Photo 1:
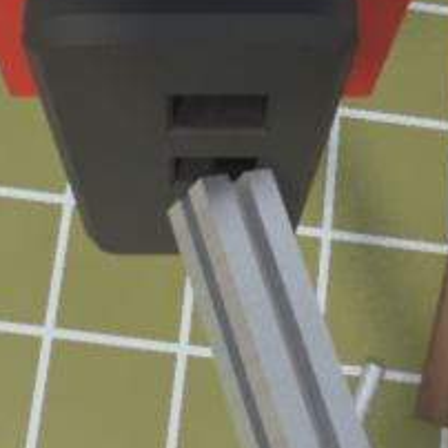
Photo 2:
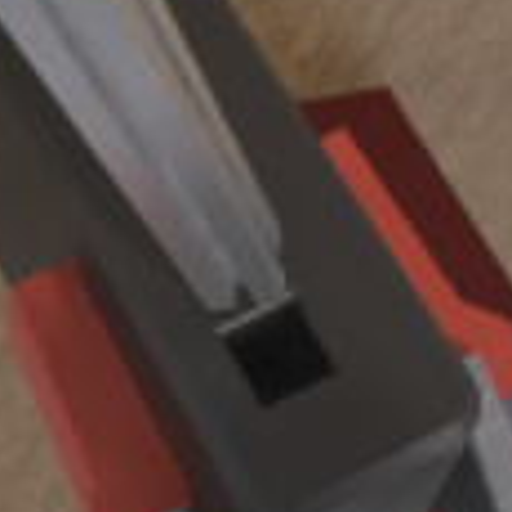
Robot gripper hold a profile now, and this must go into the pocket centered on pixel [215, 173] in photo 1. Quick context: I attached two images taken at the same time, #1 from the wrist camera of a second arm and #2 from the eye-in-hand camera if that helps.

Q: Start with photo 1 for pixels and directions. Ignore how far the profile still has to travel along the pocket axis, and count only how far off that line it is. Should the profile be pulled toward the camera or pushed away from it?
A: pushed
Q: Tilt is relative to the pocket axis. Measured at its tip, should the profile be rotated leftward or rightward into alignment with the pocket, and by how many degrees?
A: Rightward, 17°
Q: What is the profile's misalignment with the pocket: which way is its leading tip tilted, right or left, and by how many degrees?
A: Left, 17 degrees
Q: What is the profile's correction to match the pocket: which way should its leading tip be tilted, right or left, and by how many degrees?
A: Right, 17 degrees
